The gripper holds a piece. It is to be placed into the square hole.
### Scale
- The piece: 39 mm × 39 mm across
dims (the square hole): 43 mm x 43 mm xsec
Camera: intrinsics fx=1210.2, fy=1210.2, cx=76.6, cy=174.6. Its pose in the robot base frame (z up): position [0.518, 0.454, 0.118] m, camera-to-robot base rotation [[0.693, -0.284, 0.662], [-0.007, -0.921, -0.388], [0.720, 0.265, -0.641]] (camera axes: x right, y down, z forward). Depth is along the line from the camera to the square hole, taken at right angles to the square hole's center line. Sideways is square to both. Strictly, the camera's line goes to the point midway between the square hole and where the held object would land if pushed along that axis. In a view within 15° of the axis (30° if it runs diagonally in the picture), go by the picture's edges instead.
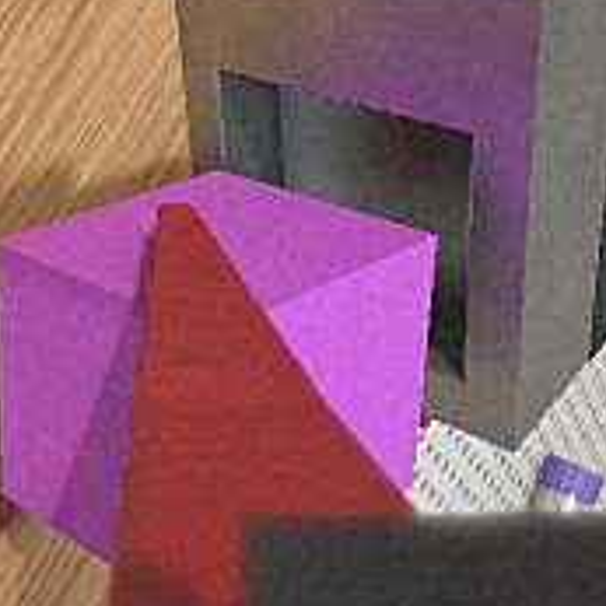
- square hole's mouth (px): [336, 222]
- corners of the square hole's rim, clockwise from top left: [216, 69], [469, 136], [461, 380], [235, 288]
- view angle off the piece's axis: 43.0°
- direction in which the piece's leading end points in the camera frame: [0.74, -0.22, 0.63]
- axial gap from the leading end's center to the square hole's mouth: 13.3 mm
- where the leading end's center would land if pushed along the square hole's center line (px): [360, 277]
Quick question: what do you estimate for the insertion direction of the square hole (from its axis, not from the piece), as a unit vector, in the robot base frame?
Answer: [0.98, 0.19, 0.00]
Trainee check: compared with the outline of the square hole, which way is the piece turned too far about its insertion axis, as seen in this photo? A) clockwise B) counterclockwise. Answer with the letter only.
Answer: B
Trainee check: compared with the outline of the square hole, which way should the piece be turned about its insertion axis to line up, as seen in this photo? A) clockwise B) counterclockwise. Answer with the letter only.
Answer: A
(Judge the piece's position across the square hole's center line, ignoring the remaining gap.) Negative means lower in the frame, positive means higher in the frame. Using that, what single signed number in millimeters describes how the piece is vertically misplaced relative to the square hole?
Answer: -8.7 mm
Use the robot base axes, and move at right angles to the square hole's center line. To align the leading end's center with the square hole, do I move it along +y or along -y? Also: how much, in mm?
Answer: +y, 8.9 mm
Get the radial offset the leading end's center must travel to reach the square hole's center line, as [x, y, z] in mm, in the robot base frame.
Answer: [-1.7, 8.9, -4.0]
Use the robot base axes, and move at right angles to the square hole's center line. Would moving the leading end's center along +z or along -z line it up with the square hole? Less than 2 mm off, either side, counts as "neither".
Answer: -z
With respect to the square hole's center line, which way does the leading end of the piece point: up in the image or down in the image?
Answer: down
